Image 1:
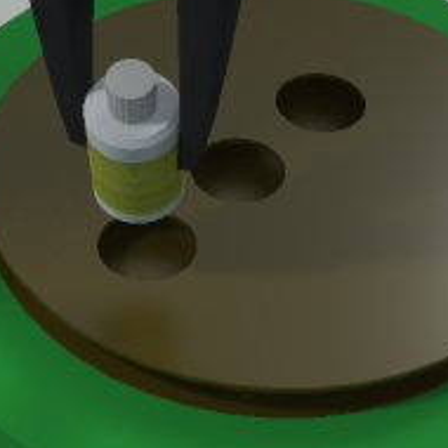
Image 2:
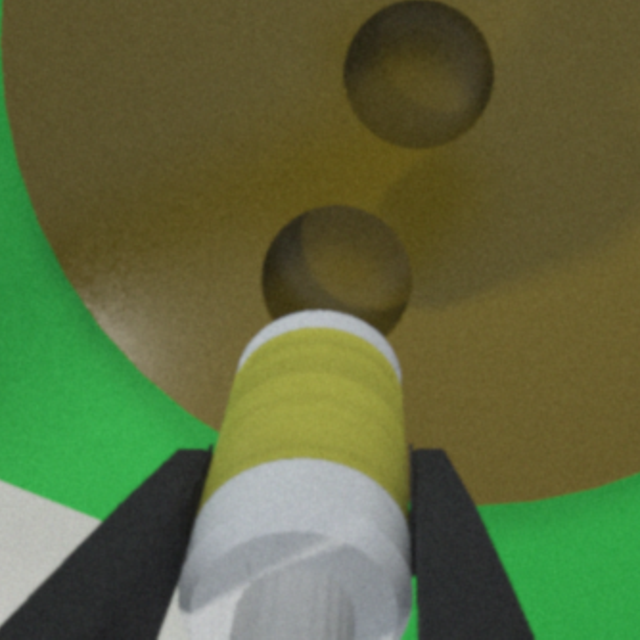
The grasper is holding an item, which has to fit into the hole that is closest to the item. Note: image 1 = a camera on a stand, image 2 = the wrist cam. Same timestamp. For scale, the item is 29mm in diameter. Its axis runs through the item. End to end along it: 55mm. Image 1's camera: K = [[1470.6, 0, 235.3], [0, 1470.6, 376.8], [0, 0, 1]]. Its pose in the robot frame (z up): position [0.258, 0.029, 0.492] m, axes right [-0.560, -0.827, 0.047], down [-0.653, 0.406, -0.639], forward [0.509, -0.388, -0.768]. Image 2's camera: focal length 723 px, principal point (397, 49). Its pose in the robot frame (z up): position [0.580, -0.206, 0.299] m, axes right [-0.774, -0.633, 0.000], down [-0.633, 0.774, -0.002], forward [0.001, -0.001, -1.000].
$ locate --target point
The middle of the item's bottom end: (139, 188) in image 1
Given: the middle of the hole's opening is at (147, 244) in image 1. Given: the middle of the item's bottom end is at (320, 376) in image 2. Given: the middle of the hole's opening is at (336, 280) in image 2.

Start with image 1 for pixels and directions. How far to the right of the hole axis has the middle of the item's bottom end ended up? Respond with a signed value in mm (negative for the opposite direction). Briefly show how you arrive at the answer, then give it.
Leading end at (139, 188), hole at (147, 244)
Gap along the axis ≈ 32.1 mm
Pushed straight in, it lands at (139, 258)
Its miss has a component of 7.5 px left
Scale that way ≈ 2.97 px/mm
Offset = 7.5 / 2.97 = 2.5 mm
Answer: -2.5
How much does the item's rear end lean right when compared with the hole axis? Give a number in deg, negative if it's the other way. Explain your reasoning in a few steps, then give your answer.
Leading end at (139, 188)
50 mm back along its center line: (131, 90)
If it were straight, that would be at (138, 62)
The difference has a component of 7.4 px left
At about 3.45 px/mm, that's 7.4 / 3.45 = 2.1 mm
Its rear end leans asin(2.1 / 50) = 2° that way, so its leading end points right
Answer: -2
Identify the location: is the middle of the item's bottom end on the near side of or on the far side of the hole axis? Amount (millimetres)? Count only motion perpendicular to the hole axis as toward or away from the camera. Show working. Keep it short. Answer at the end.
Image 1: leading end at (139, 188), hole at (147, 244)
Image 2: leading end at (320, 376), hole at (336, 280)
Let g be the gap along the axis, d the offset away from image 1's camera, and s the offset to the right in image 1
s ≈ -2.5 mm
In image 1 it looks 18.0 mm out along the axis: 0.71 g + 0.71 d = 18.0
In image 2 it looks 16.5 mm out along the axis: 0.31 g - 0.79 d - 0.53 s = 16.5
Solving: g = 32.0 mm, d = -6.7 mm
Answer: 6.7 mm to the near side
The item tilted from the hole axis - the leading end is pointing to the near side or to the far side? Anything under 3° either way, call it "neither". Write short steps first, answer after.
If it were straight, the item would be seen about 47° from end-on
It's seen about 34° from end-on
Its rear end leans 47 - 34 = 13° to the near side, so its leading end points to the far side
Answer: far side
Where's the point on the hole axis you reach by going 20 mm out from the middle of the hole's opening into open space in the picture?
(147, 201)
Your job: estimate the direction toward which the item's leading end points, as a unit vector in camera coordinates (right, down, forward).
[-0.01, 0.45, 0.89]
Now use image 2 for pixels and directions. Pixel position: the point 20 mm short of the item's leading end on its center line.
(310, 463)
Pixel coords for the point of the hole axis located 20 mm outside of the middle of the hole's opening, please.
(327, 313)
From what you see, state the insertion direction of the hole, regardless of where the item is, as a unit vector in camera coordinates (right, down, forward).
[0.00, 0.00, 1.00]
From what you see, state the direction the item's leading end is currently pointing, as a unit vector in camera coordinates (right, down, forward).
[-0.03, -0.23, 0.97]
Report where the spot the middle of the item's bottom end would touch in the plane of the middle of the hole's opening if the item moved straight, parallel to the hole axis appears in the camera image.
(335, 311)
